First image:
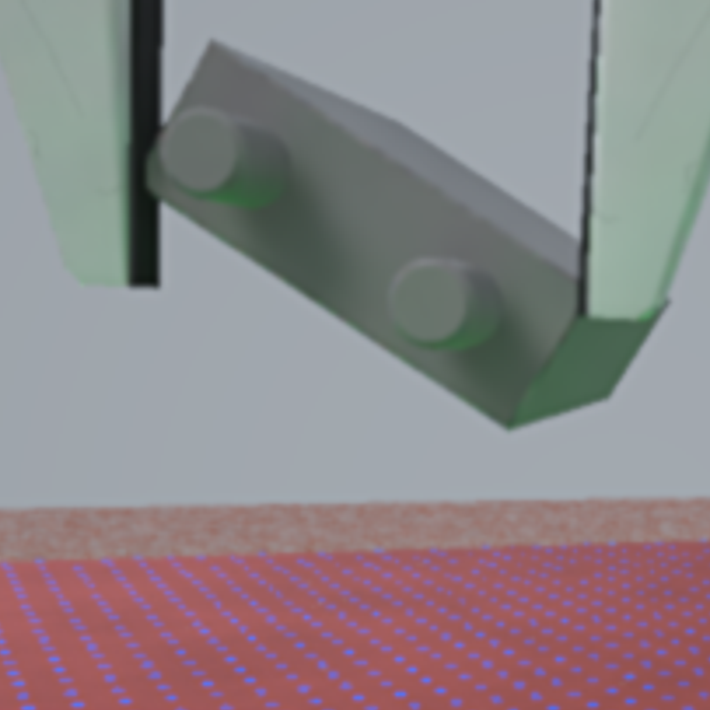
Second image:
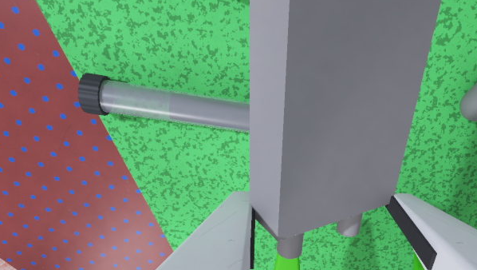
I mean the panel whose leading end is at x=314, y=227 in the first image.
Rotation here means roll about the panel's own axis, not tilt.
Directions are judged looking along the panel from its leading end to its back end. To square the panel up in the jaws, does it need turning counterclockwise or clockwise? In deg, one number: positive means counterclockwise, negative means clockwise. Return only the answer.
+29
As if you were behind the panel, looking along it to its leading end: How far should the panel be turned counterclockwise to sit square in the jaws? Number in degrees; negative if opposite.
-29
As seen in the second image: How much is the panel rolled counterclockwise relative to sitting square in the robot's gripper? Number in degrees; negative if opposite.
+29
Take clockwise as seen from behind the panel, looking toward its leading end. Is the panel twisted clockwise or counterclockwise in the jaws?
counterclockwise
